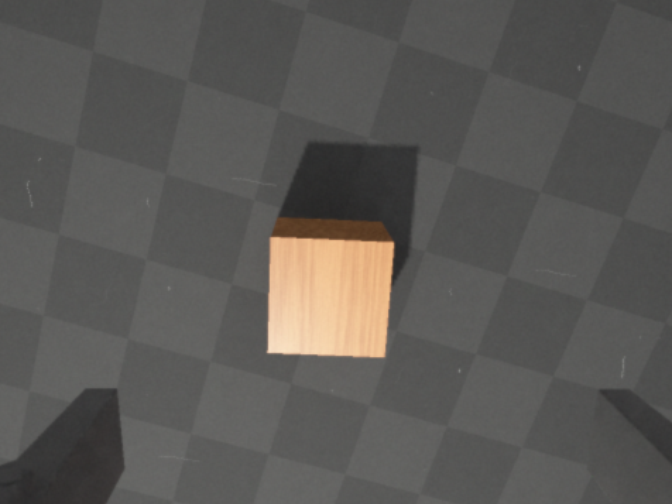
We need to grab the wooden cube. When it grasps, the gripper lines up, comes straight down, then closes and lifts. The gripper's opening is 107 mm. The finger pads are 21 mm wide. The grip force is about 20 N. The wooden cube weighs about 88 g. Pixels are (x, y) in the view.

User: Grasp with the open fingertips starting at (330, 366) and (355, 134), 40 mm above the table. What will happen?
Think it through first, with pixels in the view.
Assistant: Way in: clear.
The fingers overlap it by 13 mm from their tips.
Width at the pads: 52 mm
Once gripped, the pads press on it head-on.
Weight: about 88 g
Center of mass: (328, 283), 5 mm horizontally from the middle of where it's gripped
The pads can hold that.
Answer: It's held firmly, and lifts cleanly.
